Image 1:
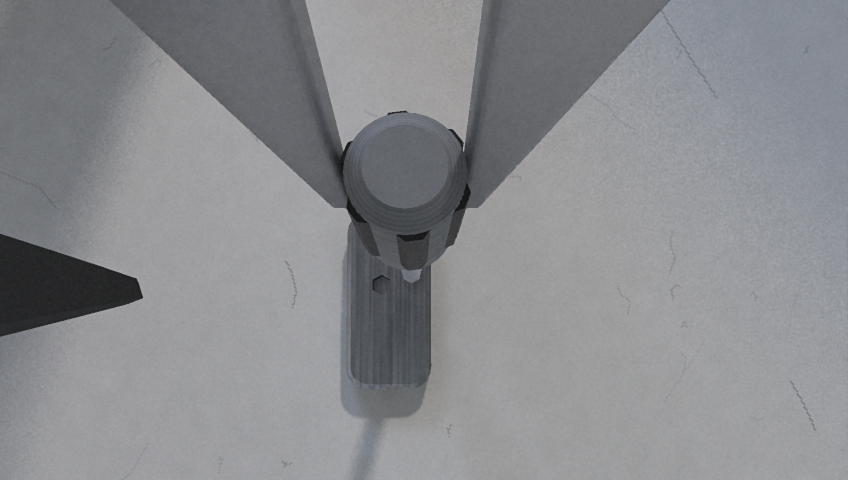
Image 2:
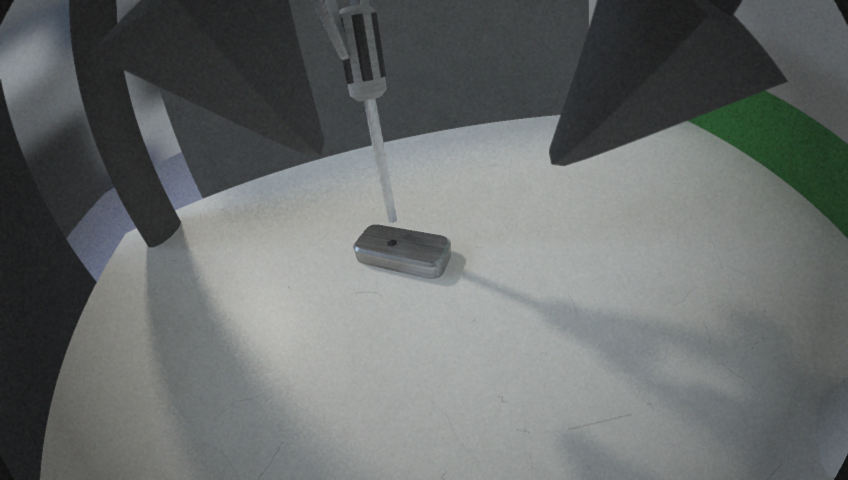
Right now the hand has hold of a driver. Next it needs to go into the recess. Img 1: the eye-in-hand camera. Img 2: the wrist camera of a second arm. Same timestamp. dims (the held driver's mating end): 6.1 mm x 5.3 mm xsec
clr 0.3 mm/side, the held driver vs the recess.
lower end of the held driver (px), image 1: (411, 274)
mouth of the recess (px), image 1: (381, 284)
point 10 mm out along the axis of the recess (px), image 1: (379, 282)
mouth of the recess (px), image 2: (391, 243)
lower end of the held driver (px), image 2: (393, 220)
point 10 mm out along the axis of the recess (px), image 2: (389, 230)
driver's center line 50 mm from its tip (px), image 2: (378, 145)
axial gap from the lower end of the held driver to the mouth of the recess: 9.2 mm
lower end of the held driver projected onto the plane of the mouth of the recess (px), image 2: (395, 232)
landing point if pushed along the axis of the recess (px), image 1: (412, 276)
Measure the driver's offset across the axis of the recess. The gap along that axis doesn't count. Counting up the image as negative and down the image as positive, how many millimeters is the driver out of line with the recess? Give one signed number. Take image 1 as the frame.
-2.7 mm
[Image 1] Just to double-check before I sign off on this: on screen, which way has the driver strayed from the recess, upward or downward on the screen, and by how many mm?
Upward, 2.7 mm
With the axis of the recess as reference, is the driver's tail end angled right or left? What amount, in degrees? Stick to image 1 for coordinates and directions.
right, 1 degree
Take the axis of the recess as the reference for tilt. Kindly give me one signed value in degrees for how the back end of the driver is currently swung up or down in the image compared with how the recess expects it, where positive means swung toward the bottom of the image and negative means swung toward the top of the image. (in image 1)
-2°
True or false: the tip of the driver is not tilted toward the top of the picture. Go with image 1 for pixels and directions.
True
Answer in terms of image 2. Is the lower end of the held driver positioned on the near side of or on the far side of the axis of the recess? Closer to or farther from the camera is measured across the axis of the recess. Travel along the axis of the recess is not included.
far side
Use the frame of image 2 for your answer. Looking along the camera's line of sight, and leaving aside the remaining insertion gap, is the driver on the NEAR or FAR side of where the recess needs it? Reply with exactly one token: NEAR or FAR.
FAR
